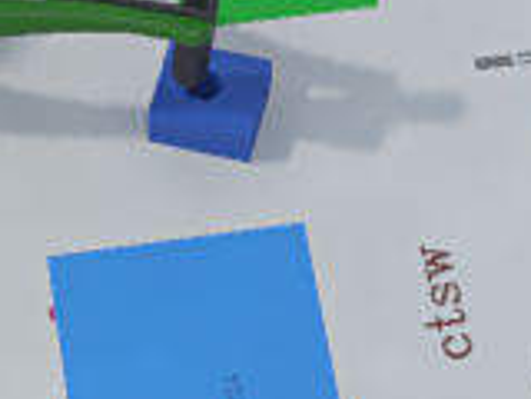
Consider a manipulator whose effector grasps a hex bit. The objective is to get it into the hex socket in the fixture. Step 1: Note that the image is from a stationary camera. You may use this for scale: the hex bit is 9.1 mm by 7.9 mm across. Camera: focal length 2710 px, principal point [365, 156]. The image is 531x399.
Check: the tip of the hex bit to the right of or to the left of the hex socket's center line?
left

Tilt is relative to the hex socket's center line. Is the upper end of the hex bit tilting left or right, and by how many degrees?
Right, 4 degrees

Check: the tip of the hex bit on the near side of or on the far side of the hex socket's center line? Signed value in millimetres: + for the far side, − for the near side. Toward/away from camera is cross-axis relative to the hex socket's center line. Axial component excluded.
-2.6

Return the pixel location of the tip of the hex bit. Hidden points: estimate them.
[188, 74]

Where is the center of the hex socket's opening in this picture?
[203, 83]

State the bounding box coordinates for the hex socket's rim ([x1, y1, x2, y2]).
[184, 67, 222, 99]

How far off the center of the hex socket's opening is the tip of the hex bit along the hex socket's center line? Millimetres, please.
8.1 mm

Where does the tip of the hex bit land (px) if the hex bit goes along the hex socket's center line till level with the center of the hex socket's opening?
[188, 92]

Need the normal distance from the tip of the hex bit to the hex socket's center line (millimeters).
4.4

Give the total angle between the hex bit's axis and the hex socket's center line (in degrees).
5
